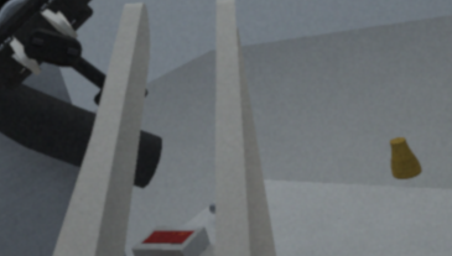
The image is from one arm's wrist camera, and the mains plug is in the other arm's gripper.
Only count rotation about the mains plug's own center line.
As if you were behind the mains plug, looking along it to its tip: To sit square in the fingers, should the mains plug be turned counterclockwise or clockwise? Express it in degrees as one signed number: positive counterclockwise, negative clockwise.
29
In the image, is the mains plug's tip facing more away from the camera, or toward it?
toward
